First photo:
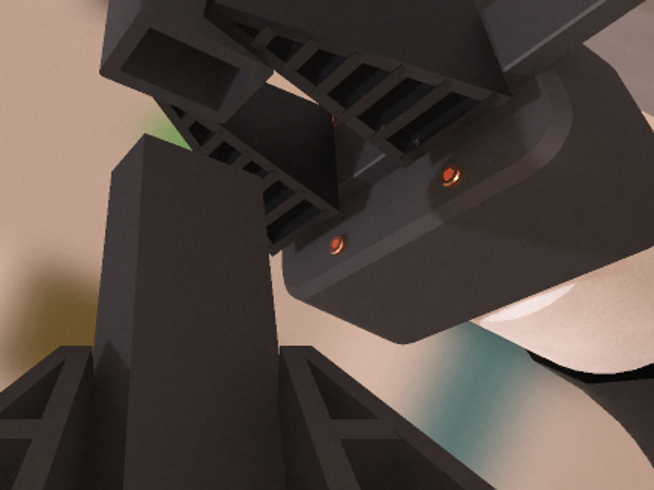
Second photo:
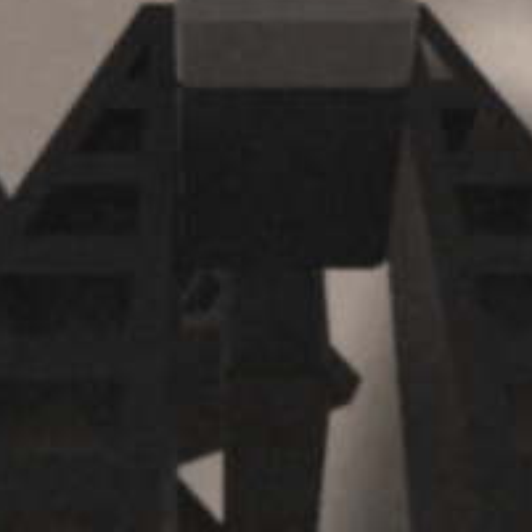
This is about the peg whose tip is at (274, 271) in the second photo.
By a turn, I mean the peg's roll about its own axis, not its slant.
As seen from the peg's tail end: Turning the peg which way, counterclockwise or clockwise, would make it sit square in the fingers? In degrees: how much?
31 degrees counterclockwise

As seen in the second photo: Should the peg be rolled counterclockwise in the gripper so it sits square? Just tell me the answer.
no

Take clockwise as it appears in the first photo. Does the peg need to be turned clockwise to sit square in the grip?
no

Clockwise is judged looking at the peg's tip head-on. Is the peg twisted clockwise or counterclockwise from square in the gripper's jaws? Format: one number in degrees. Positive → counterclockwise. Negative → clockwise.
31
